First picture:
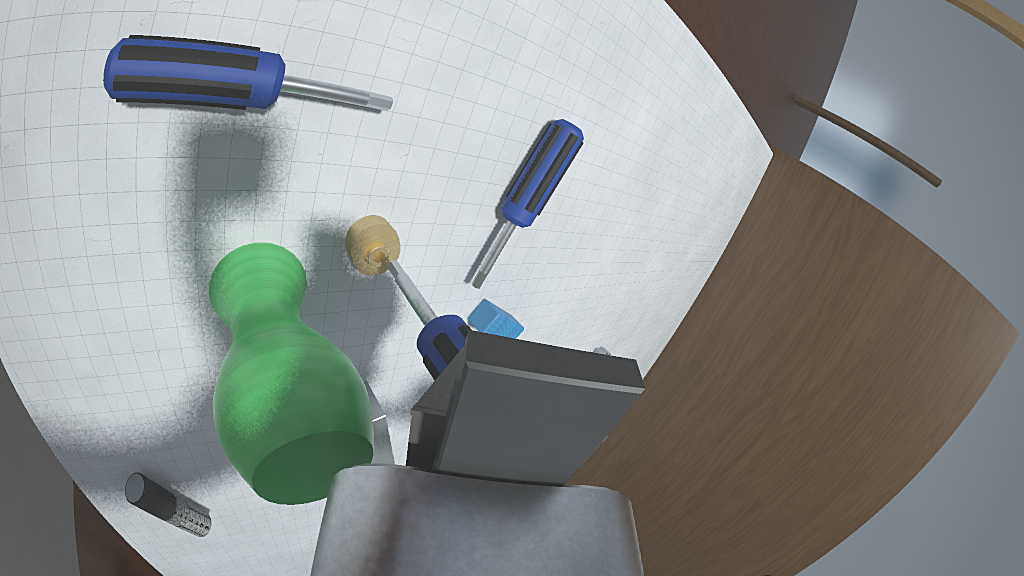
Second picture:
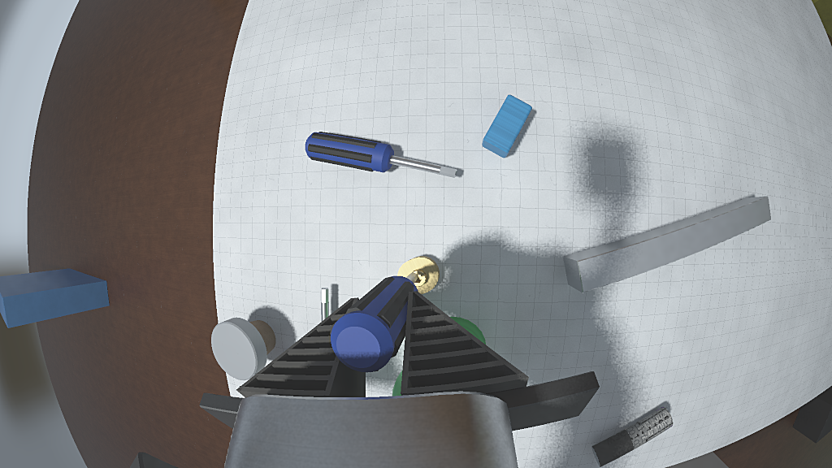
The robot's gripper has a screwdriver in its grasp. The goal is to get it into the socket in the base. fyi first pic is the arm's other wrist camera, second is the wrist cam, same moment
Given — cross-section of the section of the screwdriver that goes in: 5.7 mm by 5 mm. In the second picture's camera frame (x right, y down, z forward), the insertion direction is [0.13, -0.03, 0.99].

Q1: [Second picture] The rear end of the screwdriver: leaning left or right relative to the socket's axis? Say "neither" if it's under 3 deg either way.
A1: neither
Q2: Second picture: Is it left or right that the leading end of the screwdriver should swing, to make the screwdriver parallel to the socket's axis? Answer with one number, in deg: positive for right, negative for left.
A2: 1
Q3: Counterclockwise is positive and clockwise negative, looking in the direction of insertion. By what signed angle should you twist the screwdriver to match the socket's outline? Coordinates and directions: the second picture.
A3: +17°
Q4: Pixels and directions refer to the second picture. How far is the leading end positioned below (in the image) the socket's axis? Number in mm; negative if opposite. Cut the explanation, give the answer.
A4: -3
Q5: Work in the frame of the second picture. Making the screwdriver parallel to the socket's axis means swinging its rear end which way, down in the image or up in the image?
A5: up
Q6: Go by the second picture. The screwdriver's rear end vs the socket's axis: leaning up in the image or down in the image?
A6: down
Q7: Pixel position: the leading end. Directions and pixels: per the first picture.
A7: (393, 265)
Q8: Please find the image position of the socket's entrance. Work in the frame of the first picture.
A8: (379, 257)
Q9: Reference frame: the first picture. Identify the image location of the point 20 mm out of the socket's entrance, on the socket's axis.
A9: (396, 282)
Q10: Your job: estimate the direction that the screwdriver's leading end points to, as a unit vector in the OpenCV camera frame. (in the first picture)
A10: [-0.58, -0.57, 0.58]
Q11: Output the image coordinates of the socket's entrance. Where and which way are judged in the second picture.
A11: (417, 278)
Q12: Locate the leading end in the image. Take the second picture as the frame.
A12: (413, 276)
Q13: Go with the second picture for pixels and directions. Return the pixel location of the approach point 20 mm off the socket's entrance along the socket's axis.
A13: (412, 284)
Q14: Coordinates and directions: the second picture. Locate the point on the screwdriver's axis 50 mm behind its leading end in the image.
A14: (396, 298)
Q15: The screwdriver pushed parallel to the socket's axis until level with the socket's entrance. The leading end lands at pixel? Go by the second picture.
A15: (415, 274)
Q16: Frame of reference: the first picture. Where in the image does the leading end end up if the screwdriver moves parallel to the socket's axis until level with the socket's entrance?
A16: (385, 254)
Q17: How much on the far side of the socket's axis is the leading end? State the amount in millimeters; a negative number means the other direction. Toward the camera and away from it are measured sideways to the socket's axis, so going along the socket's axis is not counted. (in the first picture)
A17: 1
